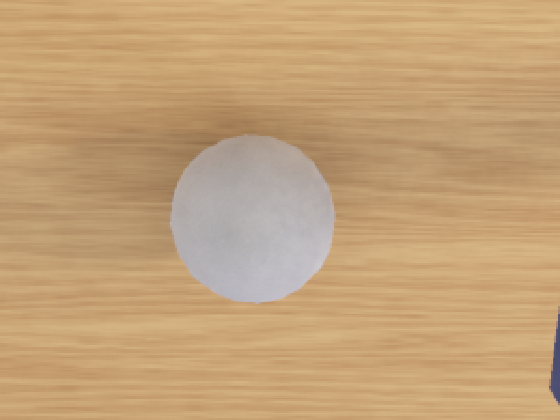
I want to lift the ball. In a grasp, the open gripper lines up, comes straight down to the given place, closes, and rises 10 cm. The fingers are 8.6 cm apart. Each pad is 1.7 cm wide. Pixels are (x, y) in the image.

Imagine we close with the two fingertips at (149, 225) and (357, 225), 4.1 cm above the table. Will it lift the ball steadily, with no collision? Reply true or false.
true
